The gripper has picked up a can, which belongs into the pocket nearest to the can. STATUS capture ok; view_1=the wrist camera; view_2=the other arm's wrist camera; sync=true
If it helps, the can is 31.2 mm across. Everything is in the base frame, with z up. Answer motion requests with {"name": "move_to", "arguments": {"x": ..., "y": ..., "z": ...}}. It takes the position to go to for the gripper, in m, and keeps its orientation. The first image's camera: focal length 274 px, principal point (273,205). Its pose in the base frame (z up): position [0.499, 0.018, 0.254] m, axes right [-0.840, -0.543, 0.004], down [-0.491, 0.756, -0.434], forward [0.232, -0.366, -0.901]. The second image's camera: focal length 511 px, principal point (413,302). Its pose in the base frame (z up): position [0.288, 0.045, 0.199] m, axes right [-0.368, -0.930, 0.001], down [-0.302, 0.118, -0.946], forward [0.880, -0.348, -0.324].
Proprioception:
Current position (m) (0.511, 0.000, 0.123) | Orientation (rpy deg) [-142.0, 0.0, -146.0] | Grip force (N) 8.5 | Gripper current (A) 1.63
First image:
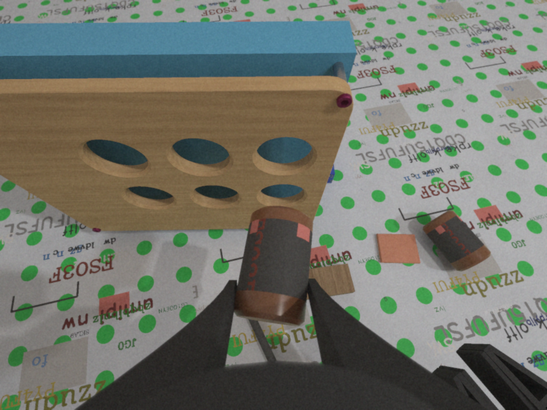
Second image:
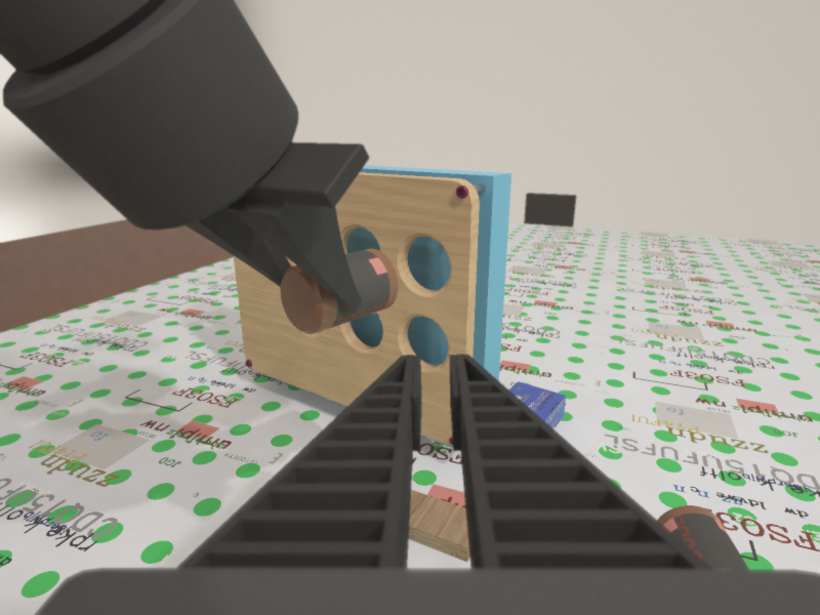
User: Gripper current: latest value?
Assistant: 1.63 A

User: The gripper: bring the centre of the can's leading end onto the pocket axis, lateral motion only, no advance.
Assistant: {"name": "move_to", "arguments": {"x": 0.509, "y": -0.001, "z": 0.122}}

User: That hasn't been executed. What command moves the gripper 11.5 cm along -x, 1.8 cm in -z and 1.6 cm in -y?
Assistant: {"name": "move_to", "arguments": {"x": 0.396, "y": -0.016, "z": 0.105}}
